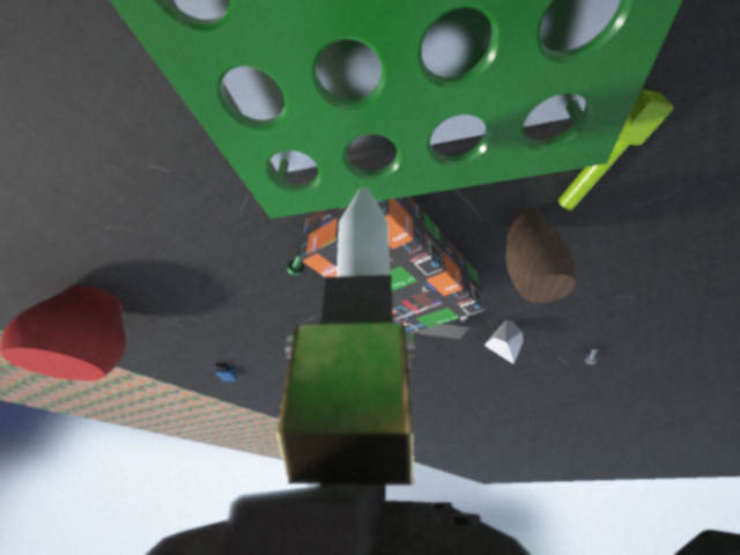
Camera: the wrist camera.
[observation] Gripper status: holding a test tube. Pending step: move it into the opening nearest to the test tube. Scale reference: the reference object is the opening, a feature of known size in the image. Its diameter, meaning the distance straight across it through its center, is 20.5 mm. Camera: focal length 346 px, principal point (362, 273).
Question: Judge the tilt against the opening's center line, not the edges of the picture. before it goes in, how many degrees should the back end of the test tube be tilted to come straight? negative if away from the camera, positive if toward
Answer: +2°
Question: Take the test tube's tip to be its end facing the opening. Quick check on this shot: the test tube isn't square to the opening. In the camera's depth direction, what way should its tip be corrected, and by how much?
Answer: Away from the camera, 2°
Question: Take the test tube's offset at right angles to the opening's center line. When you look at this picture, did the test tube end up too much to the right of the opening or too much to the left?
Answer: left
